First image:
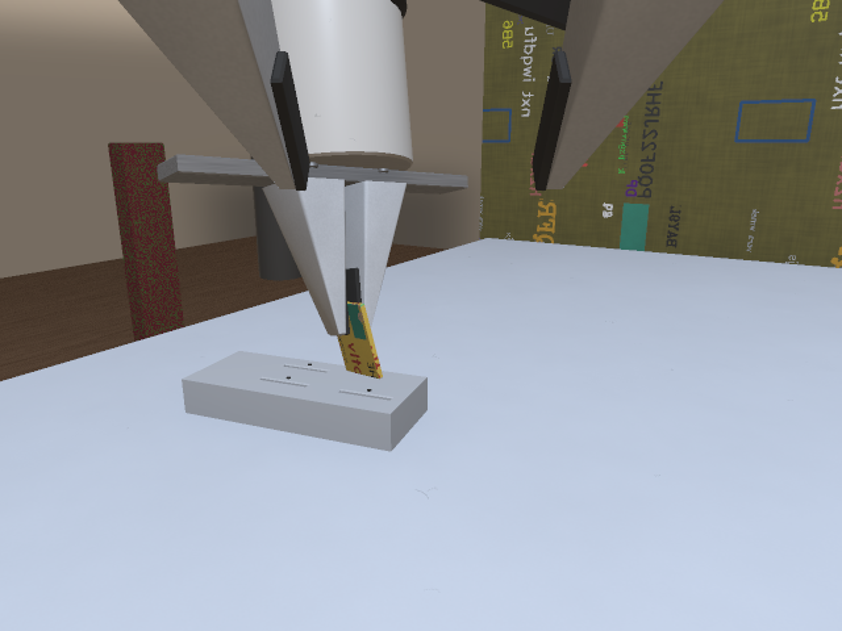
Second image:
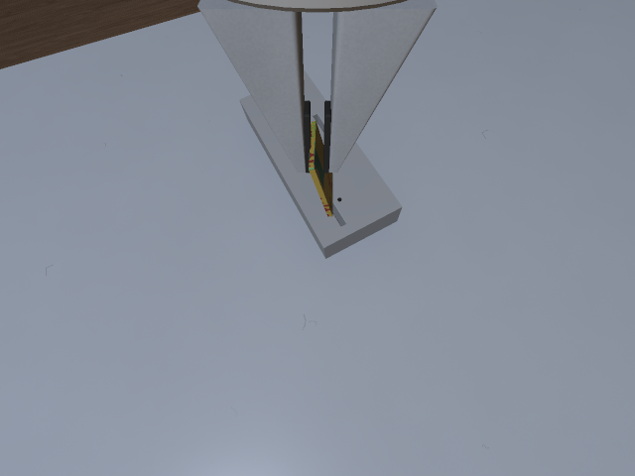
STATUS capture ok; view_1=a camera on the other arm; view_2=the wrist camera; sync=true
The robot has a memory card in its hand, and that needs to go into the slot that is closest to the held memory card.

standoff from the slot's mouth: 9 mm
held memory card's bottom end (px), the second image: [330, 194]
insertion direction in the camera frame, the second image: [0.08, 0.36, 0.93]
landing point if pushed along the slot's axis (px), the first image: [364, 394]
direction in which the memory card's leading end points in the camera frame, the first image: [0.22, 0.94, 0.27]
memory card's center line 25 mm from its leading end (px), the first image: [349, 318]
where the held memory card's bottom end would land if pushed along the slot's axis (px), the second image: [331, 204]
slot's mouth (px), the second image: [331, 204]
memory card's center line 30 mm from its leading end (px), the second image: [313, 147]
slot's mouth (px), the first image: [364, 394]
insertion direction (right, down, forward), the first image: [0.00, 0.96, 0.27]
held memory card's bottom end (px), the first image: [364, 374]

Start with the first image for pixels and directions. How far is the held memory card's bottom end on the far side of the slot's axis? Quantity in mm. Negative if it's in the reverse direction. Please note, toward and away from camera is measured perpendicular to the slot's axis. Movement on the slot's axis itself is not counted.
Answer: 0
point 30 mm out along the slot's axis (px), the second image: [328, 169]
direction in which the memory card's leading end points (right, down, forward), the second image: [0.24, 0.47, 0.85]

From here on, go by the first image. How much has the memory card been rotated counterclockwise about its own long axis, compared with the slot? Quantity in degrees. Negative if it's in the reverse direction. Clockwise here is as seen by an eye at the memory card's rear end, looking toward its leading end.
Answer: -28

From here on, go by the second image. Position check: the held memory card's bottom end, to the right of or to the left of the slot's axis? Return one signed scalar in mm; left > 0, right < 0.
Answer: 0
